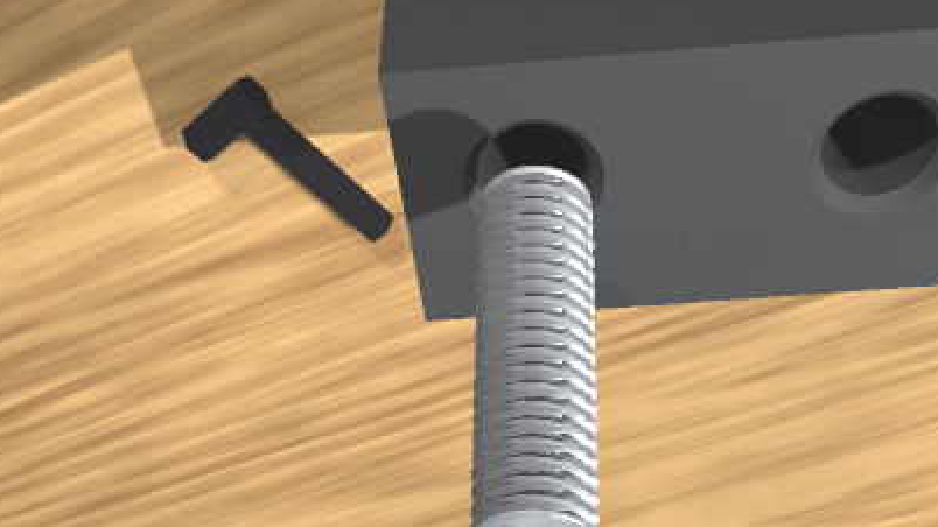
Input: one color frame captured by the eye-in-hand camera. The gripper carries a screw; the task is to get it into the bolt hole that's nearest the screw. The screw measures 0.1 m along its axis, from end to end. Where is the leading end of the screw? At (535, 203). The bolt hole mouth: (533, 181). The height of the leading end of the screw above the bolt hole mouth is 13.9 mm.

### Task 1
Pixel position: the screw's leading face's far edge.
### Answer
(536, 238)
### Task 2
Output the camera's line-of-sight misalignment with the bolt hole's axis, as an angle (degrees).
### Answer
36.4
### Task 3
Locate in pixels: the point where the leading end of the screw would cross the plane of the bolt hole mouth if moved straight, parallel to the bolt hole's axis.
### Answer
(534, 141)
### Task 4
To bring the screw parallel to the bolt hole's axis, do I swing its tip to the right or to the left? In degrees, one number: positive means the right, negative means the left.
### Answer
-1.1
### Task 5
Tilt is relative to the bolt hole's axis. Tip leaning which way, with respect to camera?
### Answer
Toward the camera.
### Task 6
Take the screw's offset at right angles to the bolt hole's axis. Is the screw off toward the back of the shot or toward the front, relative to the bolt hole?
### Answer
Toward the front
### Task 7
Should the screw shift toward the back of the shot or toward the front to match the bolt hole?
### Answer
Toward the back
